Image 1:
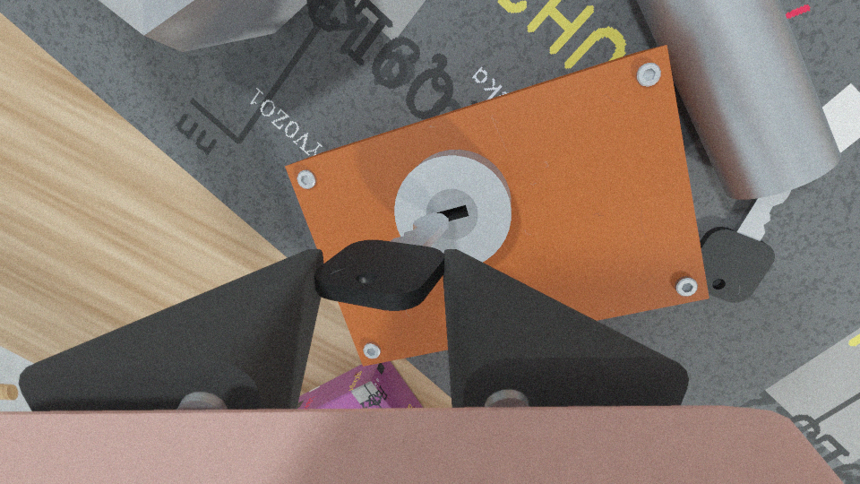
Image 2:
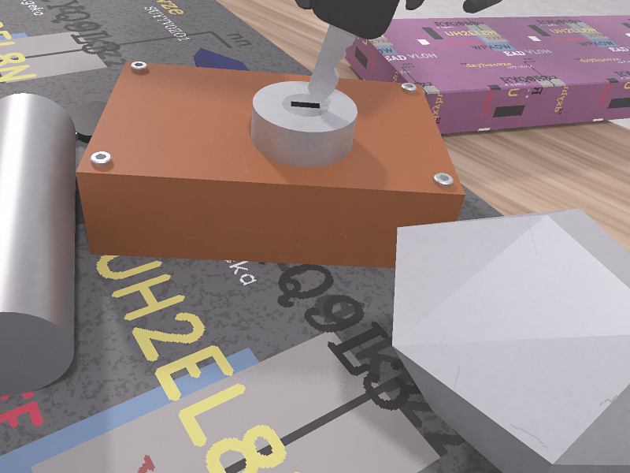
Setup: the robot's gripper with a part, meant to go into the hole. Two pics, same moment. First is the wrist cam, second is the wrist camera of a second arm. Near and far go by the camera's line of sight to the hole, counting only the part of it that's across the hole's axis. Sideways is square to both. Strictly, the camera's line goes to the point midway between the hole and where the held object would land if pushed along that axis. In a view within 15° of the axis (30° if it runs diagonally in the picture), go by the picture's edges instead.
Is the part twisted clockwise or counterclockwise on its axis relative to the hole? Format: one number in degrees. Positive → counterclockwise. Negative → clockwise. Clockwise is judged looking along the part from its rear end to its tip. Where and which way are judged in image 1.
-18

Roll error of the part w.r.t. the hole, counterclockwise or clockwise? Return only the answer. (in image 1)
Clockwise
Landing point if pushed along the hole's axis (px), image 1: (438, 215)
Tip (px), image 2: (317, 100)
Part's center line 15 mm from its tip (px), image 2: (334, 53)
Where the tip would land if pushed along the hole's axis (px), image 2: (317, 106)
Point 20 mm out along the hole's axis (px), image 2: (312, 39)

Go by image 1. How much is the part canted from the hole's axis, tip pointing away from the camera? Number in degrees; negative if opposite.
-9

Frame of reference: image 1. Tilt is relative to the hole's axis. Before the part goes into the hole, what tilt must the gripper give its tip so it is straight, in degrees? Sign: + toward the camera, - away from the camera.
-9°

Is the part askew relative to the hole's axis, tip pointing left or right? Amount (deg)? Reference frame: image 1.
9° right

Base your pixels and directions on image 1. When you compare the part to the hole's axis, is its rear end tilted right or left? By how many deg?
9° left
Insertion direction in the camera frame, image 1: [0.16, -0.31, 0.94]
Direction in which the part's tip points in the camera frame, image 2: [-0.32, 0.74, 0.59]
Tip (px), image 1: (437, 217)
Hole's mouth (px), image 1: (451, 214)
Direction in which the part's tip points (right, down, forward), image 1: [0.35, -0.37, 0.86]
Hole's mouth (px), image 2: (305, 105)
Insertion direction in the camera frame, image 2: [-0.11, 0.76, 0.64]
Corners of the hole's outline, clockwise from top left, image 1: (434, 213), (465, 204), (469, 216), (438, 224)

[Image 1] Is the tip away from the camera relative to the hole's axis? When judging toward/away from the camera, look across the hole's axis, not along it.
Yes

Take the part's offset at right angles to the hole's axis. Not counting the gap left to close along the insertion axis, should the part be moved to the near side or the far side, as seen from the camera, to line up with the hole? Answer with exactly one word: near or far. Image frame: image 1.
near
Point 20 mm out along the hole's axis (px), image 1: (441, 237)

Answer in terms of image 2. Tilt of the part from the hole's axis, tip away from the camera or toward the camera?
Toward

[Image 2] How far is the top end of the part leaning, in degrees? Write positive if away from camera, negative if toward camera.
+2°
